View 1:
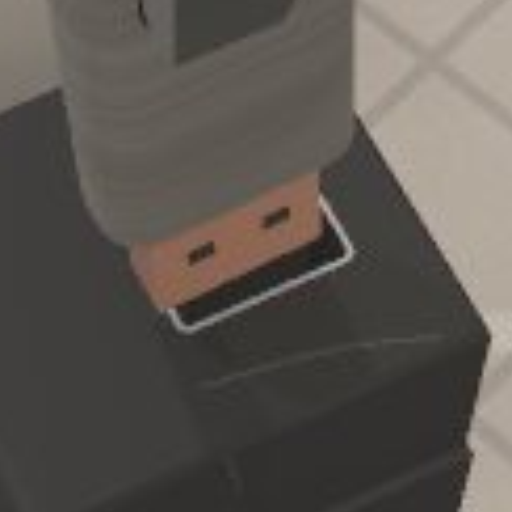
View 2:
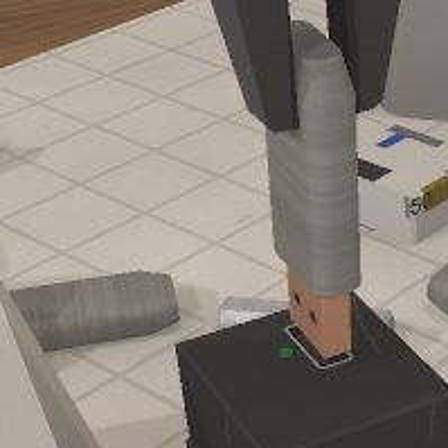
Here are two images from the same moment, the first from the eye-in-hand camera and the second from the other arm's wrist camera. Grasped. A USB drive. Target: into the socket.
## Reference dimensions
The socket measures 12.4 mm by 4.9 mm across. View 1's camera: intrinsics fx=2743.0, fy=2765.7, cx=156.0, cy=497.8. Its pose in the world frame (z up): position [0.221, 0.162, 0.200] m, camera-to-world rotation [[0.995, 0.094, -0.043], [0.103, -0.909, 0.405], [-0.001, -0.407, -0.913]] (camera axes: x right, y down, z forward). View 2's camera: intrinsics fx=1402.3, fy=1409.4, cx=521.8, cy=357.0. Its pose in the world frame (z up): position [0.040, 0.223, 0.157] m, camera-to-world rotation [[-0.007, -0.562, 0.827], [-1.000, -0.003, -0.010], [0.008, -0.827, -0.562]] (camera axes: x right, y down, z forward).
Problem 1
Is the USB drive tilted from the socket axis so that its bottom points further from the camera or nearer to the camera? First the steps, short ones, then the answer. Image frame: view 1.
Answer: If it were straight, the USB drive would be seen about 29° from end-on
It's seen about 27° from end-on
Its rear end leans 29 - 27 = 2° nearer to the camera, so its bottom points further from the camera
Final answer: Further
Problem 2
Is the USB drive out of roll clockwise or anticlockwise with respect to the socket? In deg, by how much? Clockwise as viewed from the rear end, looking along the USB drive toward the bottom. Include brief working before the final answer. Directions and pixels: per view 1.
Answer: Across its bottom, its midline runs from [144, 288] to [306, 210]
Matched to the socket, that would run from [144, 288] to [306, 210]
So it's rolled about 0°
Final answer: 0 deg
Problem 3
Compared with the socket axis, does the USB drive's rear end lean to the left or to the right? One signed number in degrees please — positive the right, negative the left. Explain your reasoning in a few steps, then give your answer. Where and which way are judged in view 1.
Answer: Bottom at [225, 249]
20 mm back along its center line: [212, 92]
If it were straight, that would be at [233, 82]
The difference has a component of 20.2 px to the left
At about 16.88 px/mm, that's 20.2 / 16.88 = 1.2 mm
Its rear end leans asin(1.2 / 20) = 3° that way, so its bottom points to the right
Final answer: -3
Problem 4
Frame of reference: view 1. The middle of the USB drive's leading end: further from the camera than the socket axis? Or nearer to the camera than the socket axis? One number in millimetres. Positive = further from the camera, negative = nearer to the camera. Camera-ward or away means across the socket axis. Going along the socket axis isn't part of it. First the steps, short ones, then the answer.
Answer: View 1: bottom at [225, 249], socket at [250, 262]
View 2: bottom at [320, 334], socket at [318, 343]
Let g be the gap along the axis, d the offset away from view 1's camera, and s the offset to the right in view 1
s ≈ -1.7 mm
In view 1 it looks 0.8 mm out along the axis: 0.48 g + 0.87 d + 0.01 s = 0.8
In view 2 it looks 1.3 mm out along the axis: 0.84 g + 0.06 d + 0.55 s = 1.3
Solving: g = 2.7 mm, d = -0.6 mm
Final answer: -0.6
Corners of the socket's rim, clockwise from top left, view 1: [151, 269], [315, 196], [350, 254], [184, 329]
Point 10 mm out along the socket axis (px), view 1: [255, 185]
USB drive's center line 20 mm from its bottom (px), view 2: [314, 220]
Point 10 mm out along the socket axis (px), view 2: [313, 286]
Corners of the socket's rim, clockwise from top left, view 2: [286, 328], [315, 319], [351, 357], [321, 367]
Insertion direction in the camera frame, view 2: [-0.01, 0.83, 0.56]
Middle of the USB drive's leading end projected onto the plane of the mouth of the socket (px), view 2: [321, 349]
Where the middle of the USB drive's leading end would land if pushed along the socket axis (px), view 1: [225, 269]
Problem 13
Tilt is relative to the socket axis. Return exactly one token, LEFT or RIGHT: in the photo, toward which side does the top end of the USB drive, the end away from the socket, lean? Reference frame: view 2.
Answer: RIGHT
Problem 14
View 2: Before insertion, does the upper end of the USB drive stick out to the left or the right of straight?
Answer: right
